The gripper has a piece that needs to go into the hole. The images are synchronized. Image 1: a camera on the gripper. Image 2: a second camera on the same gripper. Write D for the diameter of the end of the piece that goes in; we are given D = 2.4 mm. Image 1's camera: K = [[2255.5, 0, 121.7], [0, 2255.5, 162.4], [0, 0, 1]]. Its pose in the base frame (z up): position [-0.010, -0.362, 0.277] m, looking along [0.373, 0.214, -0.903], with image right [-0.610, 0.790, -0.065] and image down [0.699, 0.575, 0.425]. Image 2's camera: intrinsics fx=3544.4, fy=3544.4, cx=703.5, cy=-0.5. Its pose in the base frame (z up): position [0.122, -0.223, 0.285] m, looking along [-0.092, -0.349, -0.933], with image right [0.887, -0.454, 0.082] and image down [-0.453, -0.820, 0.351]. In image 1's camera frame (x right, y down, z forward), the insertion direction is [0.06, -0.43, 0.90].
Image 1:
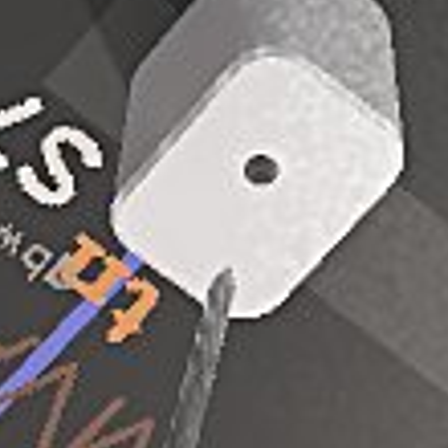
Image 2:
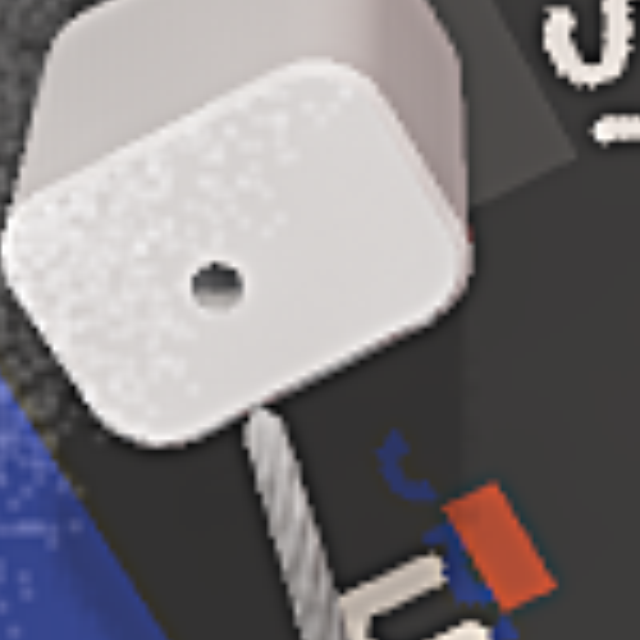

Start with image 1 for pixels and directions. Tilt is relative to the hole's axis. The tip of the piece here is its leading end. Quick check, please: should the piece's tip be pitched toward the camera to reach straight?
No

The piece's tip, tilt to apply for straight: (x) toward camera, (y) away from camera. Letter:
y

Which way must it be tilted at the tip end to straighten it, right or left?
left

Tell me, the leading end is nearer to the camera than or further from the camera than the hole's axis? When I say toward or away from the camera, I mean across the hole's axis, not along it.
Further

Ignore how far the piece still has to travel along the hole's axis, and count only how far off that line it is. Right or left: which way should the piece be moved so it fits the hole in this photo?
right

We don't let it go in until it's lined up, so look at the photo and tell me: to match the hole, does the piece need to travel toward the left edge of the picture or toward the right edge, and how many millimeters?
Toward the right edge, 3 mm

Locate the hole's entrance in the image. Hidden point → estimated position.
(261, 170)

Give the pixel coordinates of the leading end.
(228, 266)

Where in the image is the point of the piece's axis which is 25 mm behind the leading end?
(183, 434)

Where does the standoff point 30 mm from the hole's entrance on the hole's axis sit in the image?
(258, 320)

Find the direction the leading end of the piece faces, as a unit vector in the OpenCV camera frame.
[0.19, -0.51, 0.84]

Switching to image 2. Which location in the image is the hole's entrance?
(217, 287)

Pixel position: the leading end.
(257, 408)

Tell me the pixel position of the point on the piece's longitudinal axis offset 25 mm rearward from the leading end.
(314, 598)

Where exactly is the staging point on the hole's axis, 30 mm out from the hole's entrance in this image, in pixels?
(193, 514)

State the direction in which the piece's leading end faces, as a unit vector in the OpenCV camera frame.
[-0.24, -0.30, 0.92]

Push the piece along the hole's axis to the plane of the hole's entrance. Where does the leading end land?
(266, 284)

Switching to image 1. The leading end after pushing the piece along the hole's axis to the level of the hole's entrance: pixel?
(232, 183)
